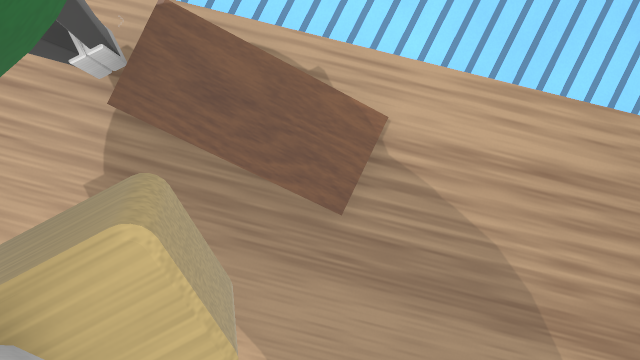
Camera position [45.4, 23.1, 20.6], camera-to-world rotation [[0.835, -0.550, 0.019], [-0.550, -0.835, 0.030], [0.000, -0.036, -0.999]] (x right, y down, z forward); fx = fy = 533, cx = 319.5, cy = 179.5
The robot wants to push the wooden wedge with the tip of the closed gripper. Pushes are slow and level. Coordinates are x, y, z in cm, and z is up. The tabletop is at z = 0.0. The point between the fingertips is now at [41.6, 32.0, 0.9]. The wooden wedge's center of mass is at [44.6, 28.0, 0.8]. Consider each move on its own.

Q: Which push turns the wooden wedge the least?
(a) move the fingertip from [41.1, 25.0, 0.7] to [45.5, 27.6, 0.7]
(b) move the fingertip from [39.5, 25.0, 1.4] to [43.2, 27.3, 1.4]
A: (b)
